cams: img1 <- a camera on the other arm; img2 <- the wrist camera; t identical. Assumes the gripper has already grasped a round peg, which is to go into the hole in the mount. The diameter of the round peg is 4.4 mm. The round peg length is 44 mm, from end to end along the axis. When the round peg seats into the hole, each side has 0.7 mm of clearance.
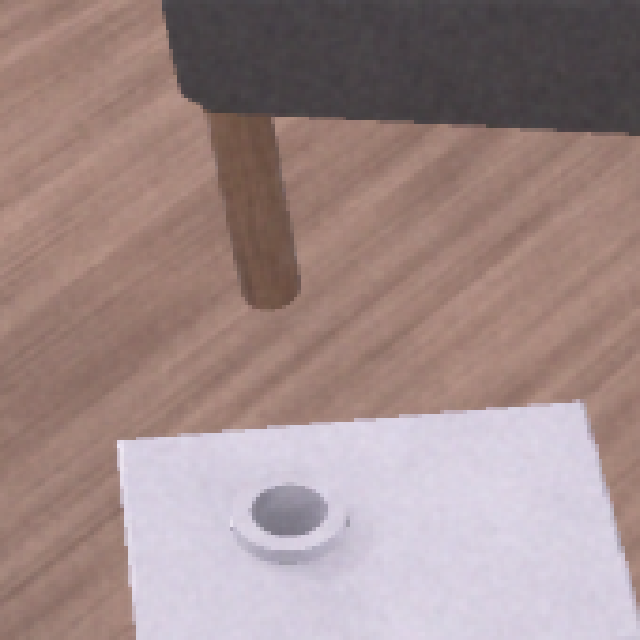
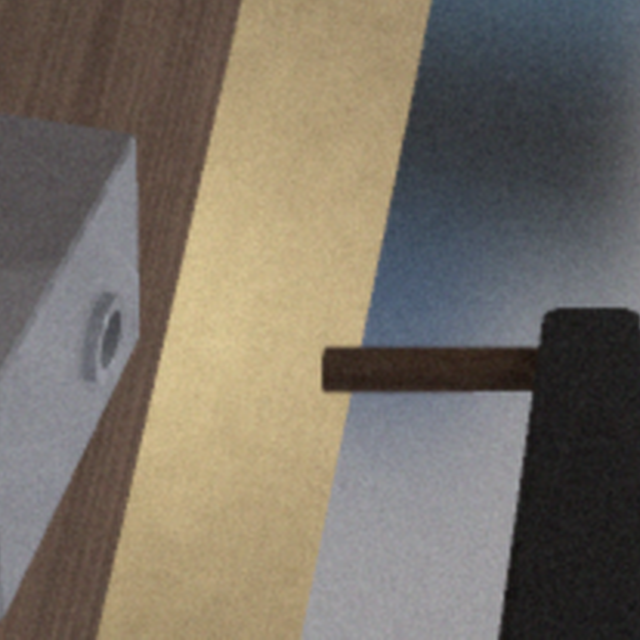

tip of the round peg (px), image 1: x=271, y=287
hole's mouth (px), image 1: x=289, y=510
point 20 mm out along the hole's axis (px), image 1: x=280, y=303
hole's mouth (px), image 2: x=111, y=339
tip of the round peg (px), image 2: x=324, y=369
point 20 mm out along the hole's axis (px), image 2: x=307, y=372
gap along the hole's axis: 21.6 mm
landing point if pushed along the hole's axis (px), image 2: x=113, y=334
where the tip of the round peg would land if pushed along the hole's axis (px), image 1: x=280, y=511

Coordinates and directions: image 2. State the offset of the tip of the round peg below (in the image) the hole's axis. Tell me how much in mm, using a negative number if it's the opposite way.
-0.5
